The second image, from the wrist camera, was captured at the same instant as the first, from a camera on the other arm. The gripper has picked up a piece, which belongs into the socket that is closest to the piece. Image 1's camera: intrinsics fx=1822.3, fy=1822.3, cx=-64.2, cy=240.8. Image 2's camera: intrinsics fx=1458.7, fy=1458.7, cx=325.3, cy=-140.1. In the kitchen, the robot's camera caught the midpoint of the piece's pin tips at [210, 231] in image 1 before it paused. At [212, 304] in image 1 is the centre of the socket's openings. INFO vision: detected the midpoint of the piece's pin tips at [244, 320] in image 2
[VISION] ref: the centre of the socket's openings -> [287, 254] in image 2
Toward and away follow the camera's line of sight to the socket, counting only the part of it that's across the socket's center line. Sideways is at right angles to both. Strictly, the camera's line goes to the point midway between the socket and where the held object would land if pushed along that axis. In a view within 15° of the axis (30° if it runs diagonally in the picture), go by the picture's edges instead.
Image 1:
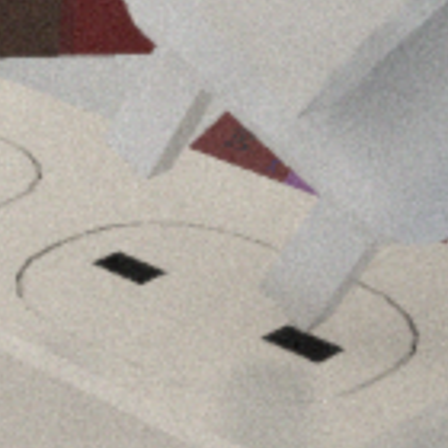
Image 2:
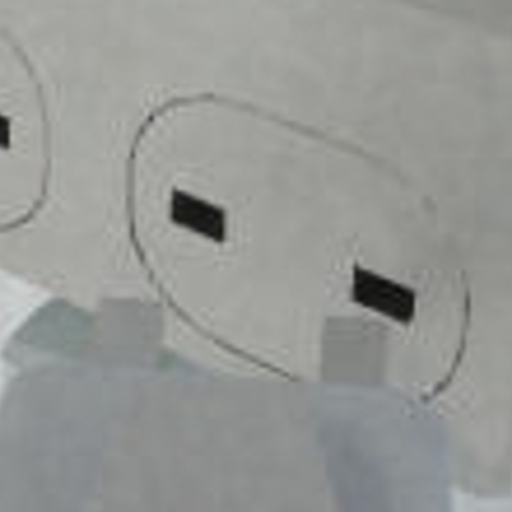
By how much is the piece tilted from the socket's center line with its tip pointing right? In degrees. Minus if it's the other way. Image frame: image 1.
-21.7

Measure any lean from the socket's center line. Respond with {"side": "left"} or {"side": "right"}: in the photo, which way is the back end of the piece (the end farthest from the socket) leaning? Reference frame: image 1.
{"side": "right"}

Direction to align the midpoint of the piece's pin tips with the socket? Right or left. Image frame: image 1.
right

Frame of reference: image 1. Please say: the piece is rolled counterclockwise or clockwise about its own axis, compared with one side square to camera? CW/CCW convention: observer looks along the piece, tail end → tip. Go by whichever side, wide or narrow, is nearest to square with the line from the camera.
clockwise

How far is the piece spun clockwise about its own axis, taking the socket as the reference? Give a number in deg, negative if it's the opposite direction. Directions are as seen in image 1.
-2.2

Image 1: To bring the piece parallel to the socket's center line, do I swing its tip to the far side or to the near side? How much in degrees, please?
near side, 12.9 degrees

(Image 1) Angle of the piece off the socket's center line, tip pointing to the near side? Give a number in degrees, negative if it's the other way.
-12.9

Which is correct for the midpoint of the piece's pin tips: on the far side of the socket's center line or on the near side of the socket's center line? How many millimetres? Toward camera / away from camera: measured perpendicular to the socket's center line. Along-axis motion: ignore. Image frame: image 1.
near side, 1.7 mm

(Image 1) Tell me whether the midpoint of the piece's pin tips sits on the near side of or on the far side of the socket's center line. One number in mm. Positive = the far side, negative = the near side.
-1.7
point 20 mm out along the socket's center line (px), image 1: [233, 119]
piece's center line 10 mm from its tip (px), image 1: [258, 157]
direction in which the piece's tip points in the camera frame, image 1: [-0.36, 0.69, 0.62]
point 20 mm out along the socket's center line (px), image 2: [180, 375]
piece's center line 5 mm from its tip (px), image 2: [238, 355]
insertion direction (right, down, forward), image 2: [0.47, -0.34, 0.81]
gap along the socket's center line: 8.8 mm
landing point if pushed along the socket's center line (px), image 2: [287, 270]
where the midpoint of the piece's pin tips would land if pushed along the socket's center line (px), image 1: [201, 310]
